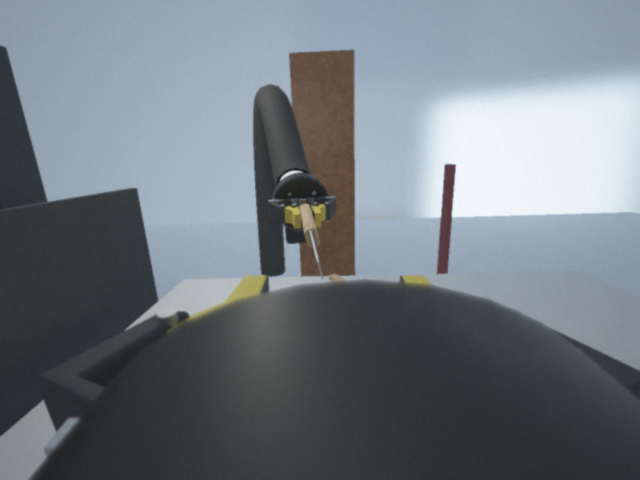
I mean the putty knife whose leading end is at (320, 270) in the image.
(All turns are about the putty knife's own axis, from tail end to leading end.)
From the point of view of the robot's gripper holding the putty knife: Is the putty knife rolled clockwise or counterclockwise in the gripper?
clockwise

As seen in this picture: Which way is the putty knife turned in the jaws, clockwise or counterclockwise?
counterclockwise

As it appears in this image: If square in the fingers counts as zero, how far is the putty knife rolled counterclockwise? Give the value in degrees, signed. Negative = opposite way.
13

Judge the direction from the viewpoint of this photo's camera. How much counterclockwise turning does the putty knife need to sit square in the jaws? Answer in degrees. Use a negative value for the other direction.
-13
